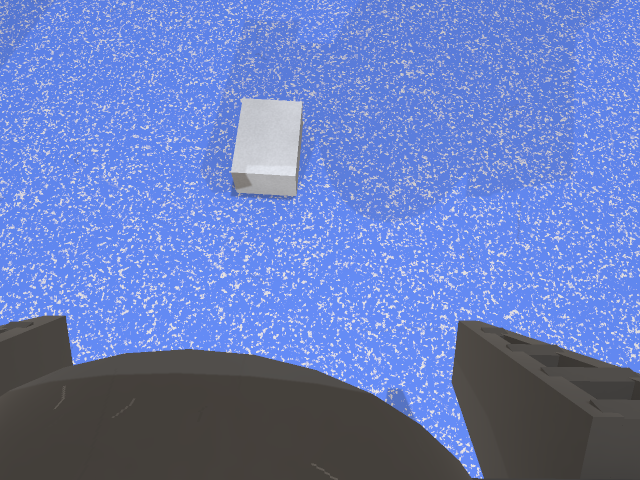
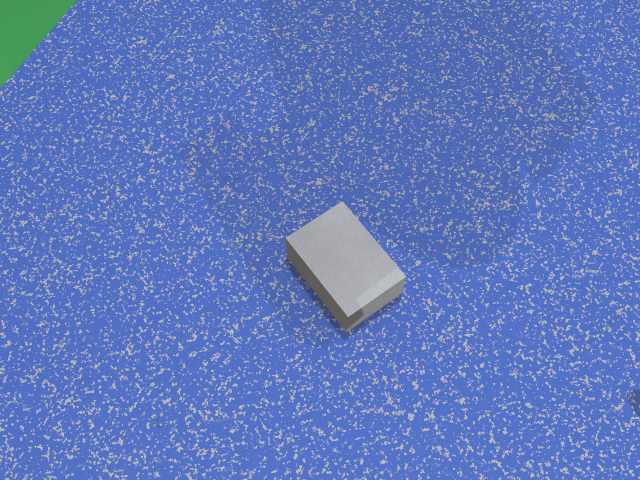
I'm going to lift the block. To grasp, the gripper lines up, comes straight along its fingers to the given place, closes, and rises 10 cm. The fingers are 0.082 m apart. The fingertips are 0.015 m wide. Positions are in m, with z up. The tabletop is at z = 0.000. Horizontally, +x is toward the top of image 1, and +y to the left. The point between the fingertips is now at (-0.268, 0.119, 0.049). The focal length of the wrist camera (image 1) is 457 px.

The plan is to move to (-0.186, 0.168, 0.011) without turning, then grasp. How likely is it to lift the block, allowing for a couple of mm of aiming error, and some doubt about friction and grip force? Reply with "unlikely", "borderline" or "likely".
unlikely
